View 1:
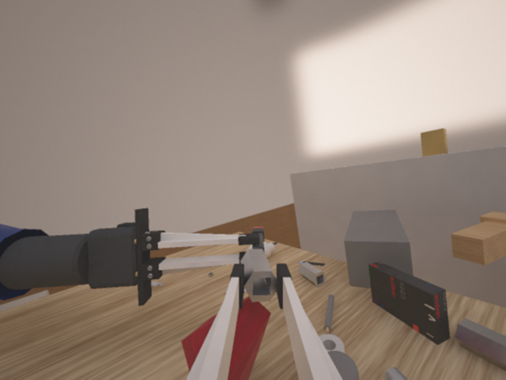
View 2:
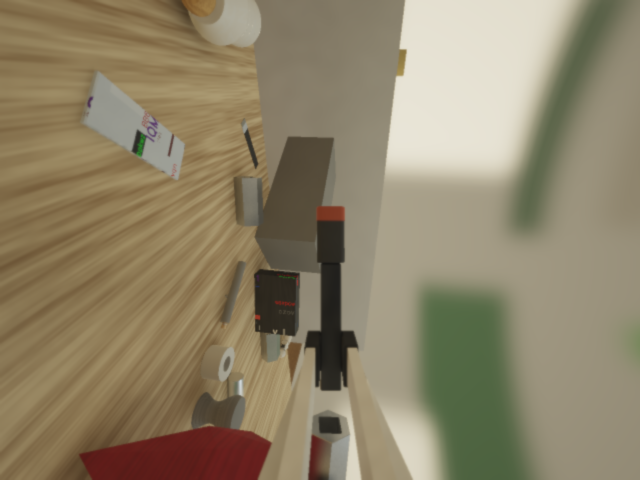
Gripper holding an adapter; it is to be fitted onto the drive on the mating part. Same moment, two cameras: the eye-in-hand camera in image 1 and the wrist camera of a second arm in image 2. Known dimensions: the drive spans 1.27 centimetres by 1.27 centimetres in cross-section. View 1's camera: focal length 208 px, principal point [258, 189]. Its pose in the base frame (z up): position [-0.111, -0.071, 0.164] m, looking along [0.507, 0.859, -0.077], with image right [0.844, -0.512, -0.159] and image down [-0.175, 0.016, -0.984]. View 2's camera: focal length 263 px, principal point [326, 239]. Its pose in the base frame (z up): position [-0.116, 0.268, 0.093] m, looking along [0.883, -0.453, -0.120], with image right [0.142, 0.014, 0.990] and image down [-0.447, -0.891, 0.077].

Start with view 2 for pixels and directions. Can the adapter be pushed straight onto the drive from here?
Not yet. Tilt the adapter's tail end 5° right and 7° toward the camera, pivoting on its leading end. Twist it 5° counterclockwise, as seen from its tail end. Shift the adapter 1 mm right and 4 mm away from the camera. Then guide it straight on.
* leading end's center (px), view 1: [254, 260]
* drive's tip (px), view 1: [258, 253]
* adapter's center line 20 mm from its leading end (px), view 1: [257, 270]
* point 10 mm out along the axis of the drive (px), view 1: [258, 256]
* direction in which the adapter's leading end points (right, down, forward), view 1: [-0.13, -0.08, 0.99]
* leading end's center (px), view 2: [329, 424]
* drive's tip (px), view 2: [330, 386]
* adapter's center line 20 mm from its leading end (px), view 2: [326, 456]
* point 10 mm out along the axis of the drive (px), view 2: [330, 403]
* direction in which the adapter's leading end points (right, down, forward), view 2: [0.09, -0.99, -0.06]
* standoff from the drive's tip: 20 mm
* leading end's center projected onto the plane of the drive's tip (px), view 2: [329, 389]
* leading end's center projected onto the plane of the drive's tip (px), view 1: [254, 254]
